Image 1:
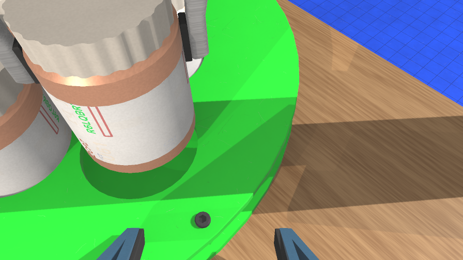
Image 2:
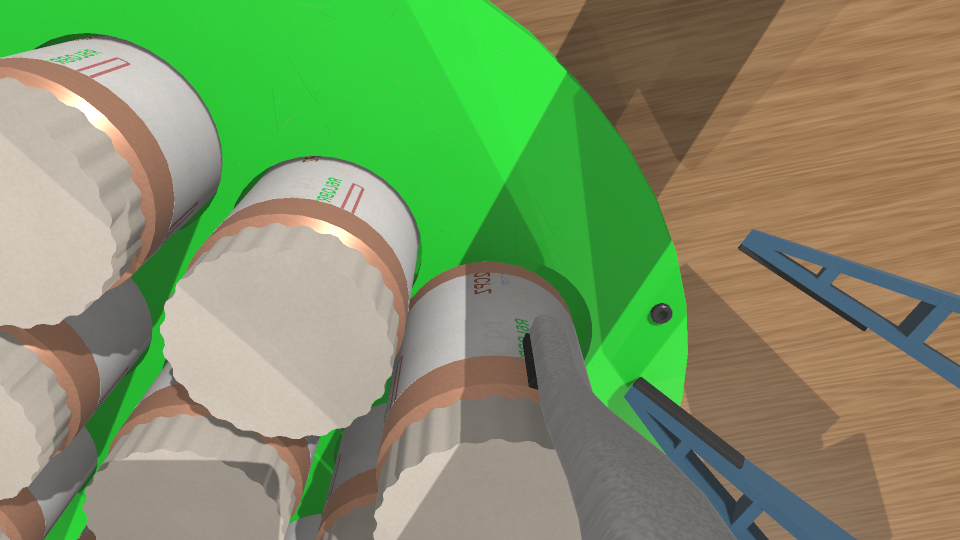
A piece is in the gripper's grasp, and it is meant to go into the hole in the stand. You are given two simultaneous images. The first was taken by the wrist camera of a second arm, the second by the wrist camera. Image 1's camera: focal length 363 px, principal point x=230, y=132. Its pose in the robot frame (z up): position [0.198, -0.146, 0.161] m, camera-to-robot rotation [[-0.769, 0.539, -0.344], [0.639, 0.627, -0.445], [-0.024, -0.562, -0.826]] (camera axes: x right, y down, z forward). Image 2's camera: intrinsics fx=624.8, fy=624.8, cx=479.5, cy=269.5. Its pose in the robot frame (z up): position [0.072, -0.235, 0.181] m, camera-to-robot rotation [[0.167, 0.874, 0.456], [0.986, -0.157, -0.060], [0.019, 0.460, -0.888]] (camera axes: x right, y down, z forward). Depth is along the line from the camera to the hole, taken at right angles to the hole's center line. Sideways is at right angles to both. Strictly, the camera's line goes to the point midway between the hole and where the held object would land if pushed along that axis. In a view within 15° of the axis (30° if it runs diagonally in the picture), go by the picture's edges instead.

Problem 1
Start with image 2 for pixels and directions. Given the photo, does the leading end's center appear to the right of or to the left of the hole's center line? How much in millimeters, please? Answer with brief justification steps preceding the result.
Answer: Leading end at x=486, y=335, hole at x=504, y=337
Gap along the axis ≈ 5.2 mm
Pushed straight in, it lands at x=486, y=325
Its miss has a component of 17.3 px left
Scale that way ≈ 3.34 px/mm
Offset = 17.3 / 3.34 = 5.2 mm
So: Left, 5.2 mm
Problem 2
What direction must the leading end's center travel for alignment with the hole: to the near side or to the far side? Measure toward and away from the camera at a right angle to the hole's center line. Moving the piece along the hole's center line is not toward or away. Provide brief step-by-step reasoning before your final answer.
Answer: Image 2: leading end at x=486, y=335, hole at x=504, y=337
Image 1: leading end at x=140, y=125, hole at x=139, y=144
Let g be the gap along the axis, d the offset away from image 2's camera, and s the offset to the right in image 2
s ≈ -5.2 mm
In image 2 it looks -1.0 mm out along the axis: 0.55 g + 0.83 d + 0.02 s = -1.0
In image 1 it looks 3.8 mm across the axis (right is positive): -0.99 d + 0.13 s = 3.8
Solving: g = 5.2 mm, d = -4.5 mm
So: Far side
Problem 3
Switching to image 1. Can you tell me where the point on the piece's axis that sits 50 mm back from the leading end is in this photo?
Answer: x=106, y=40
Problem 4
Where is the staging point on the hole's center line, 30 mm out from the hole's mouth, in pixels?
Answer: x=121, y=103
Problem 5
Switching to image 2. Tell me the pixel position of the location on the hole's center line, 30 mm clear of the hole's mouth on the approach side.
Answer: x=510, y=401
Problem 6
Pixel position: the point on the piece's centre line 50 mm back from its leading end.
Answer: x=493, y=460
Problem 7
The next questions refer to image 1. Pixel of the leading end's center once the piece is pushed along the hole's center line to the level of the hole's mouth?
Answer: x=143, y=132
